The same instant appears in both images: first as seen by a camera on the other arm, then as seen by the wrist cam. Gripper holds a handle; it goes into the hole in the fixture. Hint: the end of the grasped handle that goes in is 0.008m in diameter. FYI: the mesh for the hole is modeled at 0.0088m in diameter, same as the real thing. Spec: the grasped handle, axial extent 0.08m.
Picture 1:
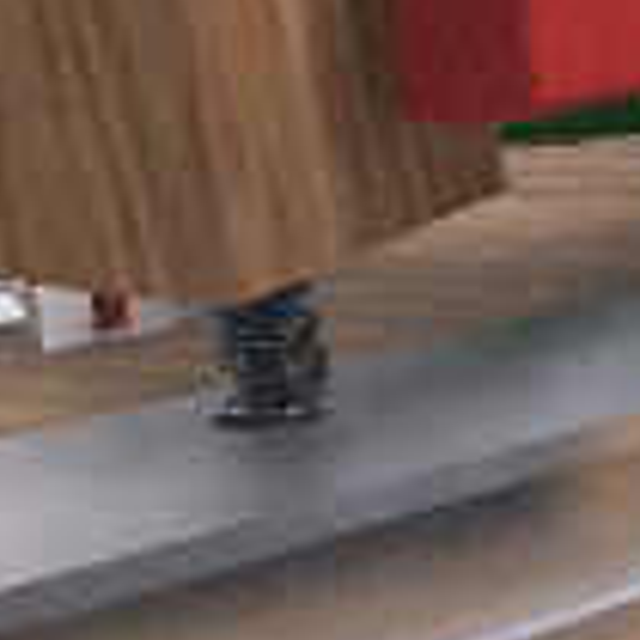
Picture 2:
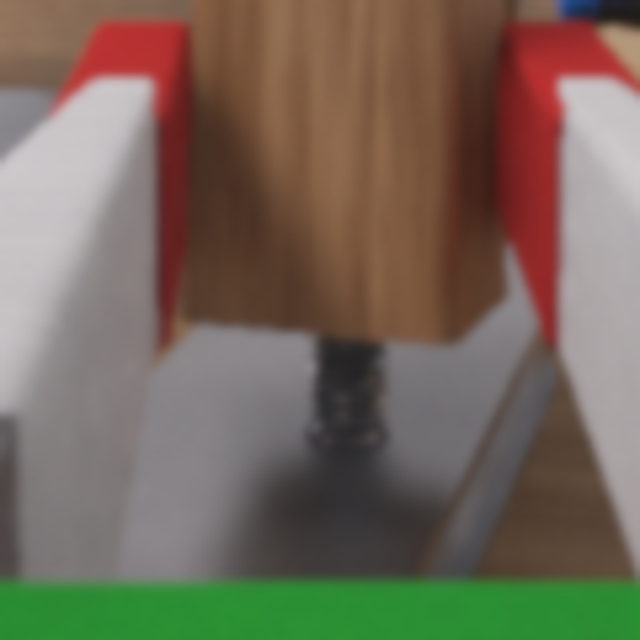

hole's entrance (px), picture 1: (268, 416)
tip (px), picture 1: (282, 400)
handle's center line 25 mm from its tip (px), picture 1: (213, 60)
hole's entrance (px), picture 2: (346, 433)
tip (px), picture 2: (348, 435)
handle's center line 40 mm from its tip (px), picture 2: (354, 36)
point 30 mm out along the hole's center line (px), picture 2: (348, 146)
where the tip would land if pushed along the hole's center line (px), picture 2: (348, 442)
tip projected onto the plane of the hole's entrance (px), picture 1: (283, 411)

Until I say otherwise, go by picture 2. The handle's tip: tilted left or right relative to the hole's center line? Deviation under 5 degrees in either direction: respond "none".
none

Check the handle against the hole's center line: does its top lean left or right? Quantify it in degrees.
right, 1 degree

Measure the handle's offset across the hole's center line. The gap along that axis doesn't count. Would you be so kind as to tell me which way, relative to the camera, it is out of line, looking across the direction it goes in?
Toward the camera

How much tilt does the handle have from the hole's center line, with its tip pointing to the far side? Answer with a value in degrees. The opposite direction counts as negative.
-10

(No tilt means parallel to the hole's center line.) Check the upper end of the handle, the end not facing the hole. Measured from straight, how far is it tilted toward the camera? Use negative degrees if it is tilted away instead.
-10°
